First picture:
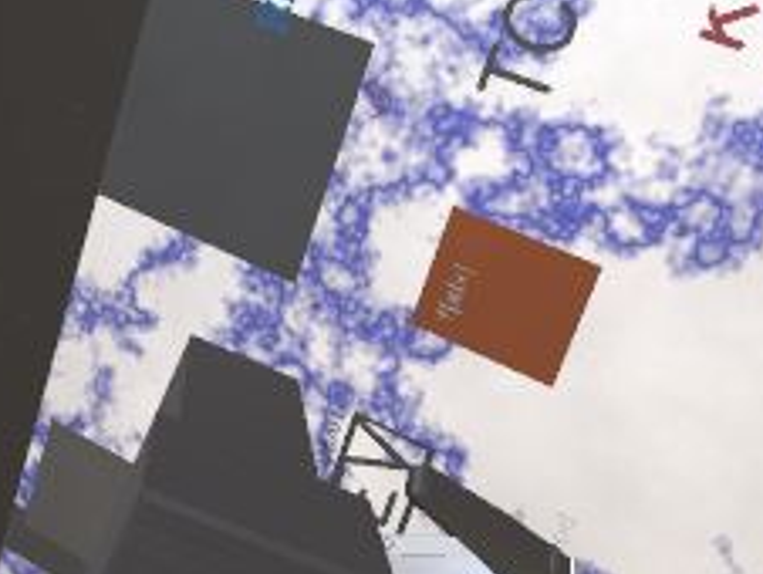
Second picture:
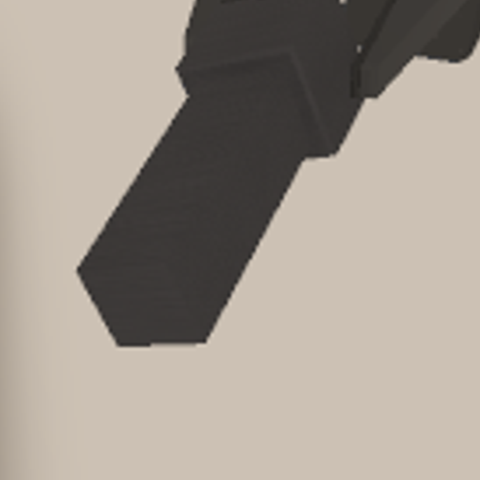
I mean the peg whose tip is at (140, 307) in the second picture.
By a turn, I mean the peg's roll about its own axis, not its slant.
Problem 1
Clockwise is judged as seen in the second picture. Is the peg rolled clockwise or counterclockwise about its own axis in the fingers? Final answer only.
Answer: counterclockwise
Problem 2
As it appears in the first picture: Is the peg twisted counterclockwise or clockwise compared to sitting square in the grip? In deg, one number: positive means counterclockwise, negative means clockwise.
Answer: -22
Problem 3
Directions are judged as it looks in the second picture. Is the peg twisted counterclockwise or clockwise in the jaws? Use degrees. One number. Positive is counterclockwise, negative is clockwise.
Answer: 22
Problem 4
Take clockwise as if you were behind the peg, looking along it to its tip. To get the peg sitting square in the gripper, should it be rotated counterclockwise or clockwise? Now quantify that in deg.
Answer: 22° counterclockwise
